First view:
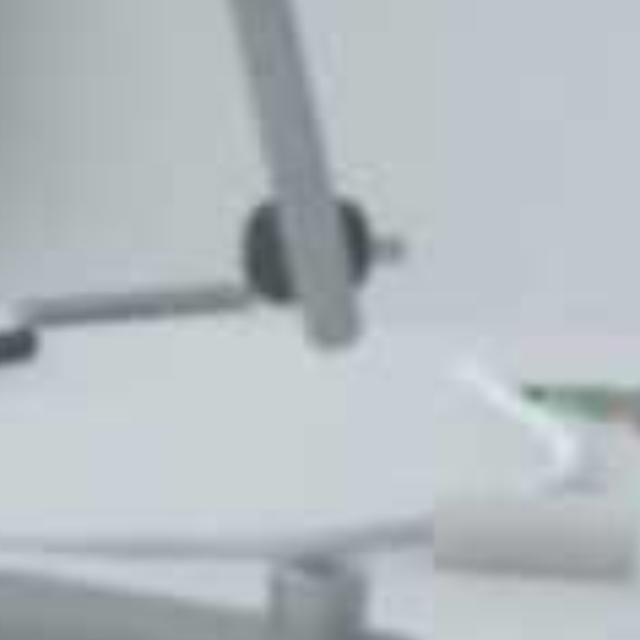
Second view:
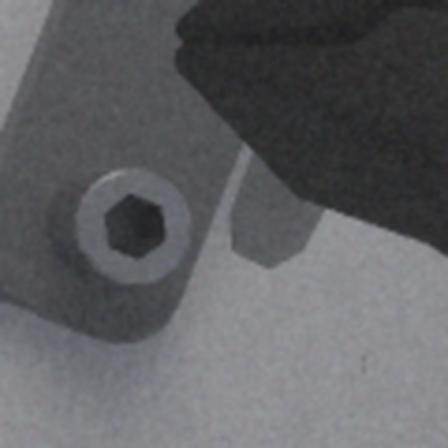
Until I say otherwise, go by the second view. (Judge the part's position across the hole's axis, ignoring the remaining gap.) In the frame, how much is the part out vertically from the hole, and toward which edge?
1 mm, toward the top edge

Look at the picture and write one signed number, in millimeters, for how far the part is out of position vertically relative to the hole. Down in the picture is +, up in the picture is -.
-1 mm

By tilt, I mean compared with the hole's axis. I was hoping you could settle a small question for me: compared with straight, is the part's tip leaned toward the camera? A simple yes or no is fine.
No

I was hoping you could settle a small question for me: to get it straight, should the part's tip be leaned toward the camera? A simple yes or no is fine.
Yes

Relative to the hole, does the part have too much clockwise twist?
Yes.

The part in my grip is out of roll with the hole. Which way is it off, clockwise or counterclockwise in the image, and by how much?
Clockwise, by 7°.

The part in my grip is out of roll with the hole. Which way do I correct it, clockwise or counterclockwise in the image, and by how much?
Counterclockwise, by 7°.

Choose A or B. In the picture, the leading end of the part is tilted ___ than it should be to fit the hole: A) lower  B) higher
A

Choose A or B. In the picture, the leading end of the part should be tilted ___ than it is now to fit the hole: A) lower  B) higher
B

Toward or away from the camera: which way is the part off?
Away from the camera
